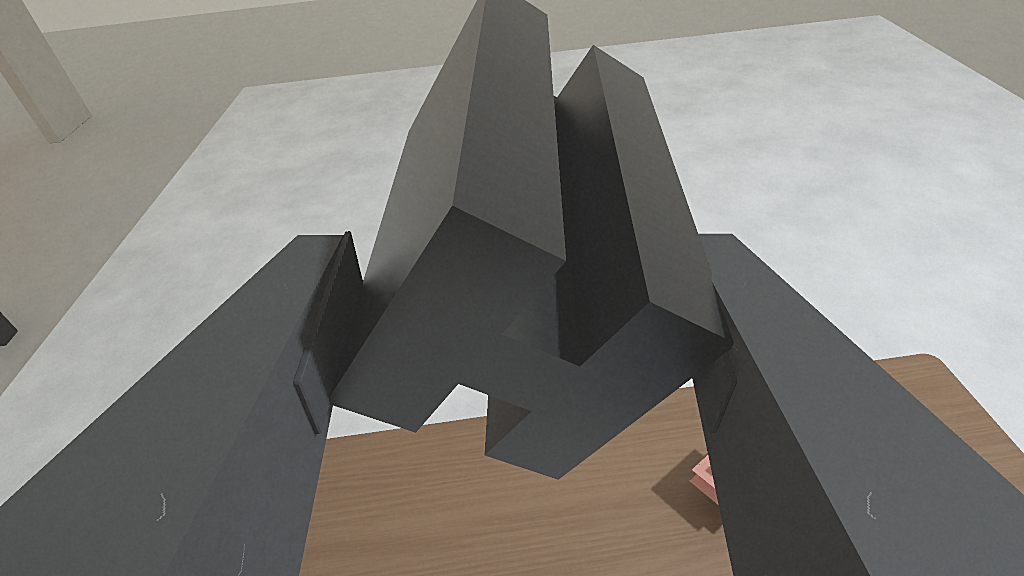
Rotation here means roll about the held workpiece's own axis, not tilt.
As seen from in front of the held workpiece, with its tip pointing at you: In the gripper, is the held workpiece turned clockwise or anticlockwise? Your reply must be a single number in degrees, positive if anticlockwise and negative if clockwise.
+31

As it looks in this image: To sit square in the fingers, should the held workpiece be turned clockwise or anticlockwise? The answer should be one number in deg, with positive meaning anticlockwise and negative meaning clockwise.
+31
